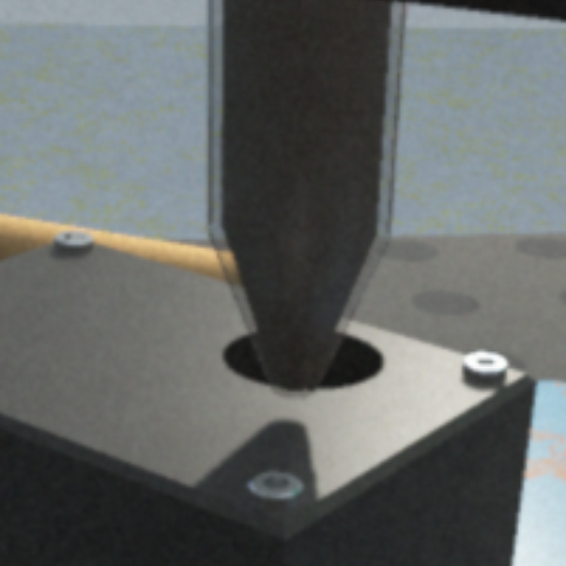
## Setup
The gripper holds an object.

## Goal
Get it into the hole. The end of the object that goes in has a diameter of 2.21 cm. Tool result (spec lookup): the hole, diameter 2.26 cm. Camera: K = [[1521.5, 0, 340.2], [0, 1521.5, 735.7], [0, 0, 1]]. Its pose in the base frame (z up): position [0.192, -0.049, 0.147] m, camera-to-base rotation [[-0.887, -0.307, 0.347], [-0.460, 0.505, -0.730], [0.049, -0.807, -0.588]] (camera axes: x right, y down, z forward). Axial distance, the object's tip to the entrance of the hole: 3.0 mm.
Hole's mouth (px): [303, 357]
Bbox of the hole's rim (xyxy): [222, 327, 384, 390]
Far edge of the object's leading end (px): [294, 382]
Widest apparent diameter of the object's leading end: 43 px
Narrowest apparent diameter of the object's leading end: 17 px
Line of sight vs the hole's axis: 68°
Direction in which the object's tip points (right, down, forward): [-0.05, 0.82, 0.57]
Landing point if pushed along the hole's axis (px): [293, 412]
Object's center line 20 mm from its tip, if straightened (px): [298, 233]
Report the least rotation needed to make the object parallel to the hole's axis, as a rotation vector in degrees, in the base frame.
[-1, -1, 0]
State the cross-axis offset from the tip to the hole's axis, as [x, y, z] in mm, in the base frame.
[7.6, -16.8, 0.0]
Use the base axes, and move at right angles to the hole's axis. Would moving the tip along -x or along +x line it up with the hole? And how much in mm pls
+x, 8 mm
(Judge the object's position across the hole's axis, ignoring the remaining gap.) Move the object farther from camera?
Yes
